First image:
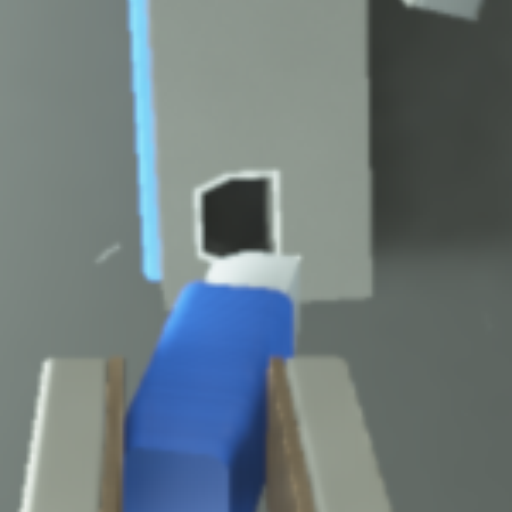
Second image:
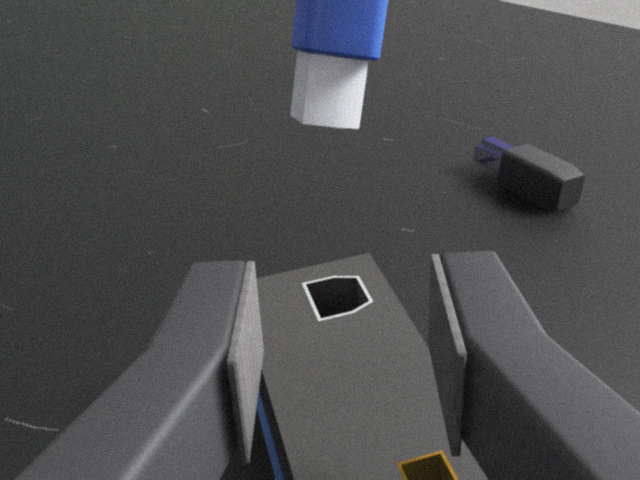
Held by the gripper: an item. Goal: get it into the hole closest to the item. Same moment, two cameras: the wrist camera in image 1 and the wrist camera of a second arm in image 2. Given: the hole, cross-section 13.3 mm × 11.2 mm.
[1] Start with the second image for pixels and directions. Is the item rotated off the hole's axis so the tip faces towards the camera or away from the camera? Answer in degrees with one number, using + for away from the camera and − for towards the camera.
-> -16
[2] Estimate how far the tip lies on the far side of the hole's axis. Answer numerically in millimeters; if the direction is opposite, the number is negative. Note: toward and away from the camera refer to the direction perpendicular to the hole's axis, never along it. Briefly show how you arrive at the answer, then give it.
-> The second image: tip at (324, 123), hole at (338, 295)
The first image: tip at (256, 297), hole at (237, 221)
Let g be the gap along the axis, d the offset away from the second image's camera, and s the offset to the right in the second image
s ≈ 0.6 mm
In the second image it looks 32.4 mm out along the axis: 0.81 g + 0.59 d = 32.4
In the first image it looks 10.0 mm out along the axis: 0.23 g + 0.83 d - 0.51 s = 10.0
Solving: g = 38.8 mm, d = 1.7 mm
=> 1.7
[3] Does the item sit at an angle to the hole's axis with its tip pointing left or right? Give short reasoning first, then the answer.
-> Tip at (324, 123)
20 mm back along its center line: (338, 13)
If it were straight, that would be at (314, 16)
The difference has a component of 25.2 px right
At about 5.63 px/mm, that's 25.2 / 5.63 = 4.5 mm
Its rear end leans asin(4.5 / 20) = 13° that way, so its tip points left
=> left
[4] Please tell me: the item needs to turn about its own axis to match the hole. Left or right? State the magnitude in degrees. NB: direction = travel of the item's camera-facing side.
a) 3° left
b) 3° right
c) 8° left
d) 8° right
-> b
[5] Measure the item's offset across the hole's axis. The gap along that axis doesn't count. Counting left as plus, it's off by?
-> -0.6 mm
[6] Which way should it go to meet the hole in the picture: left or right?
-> Left
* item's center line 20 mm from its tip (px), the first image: (226, 375)
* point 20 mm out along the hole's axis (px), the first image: (250, 252)
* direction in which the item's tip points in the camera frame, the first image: [0.17, -0.47, 0.87]
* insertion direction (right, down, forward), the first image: [-0.11, -0.26, 0.96]
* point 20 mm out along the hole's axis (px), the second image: (330, 214)
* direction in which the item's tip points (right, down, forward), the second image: [-0.13, 0.96, 0.27]
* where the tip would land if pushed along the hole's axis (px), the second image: (340, 290)
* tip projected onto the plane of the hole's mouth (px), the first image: (231, 230)
